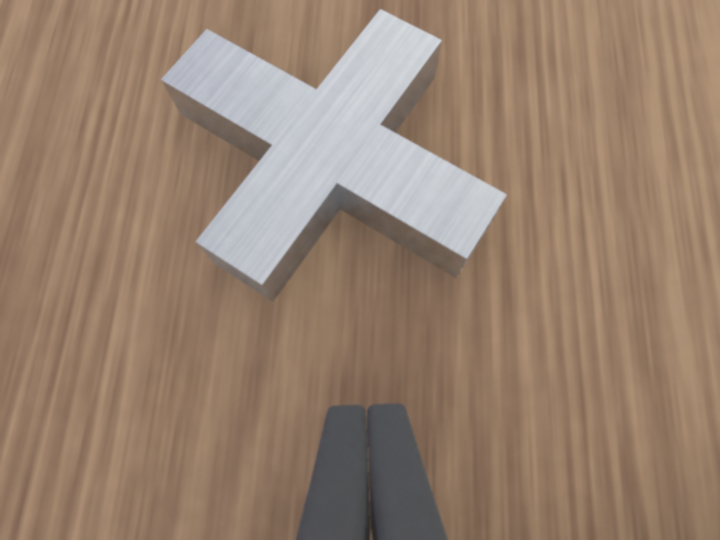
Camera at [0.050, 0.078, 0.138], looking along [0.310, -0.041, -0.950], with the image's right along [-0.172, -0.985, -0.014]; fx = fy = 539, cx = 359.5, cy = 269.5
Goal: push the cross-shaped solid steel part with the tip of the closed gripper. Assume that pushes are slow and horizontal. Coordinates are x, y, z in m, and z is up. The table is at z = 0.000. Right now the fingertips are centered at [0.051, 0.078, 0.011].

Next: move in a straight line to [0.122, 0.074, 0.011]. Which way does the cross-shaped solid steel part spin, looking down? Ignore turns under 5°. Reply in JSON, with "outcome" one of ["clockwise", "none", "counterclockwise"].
{"outcome": "none"}

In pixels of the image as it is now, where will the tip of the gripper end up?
[333, 163]

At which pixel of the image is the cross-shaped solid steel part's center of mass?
[328, 150]

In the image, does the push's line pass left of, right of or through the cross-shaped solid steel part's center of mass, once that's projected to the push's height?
Through it

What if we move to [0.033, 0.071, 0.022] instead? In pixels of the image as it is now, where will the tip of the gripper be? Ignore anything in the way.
[416, 529]

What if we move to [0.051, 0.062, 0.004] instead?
[432, 429]

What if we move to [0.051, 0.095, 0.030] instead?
[278, 460]

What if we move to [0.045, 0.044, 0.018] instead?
[531, 439]
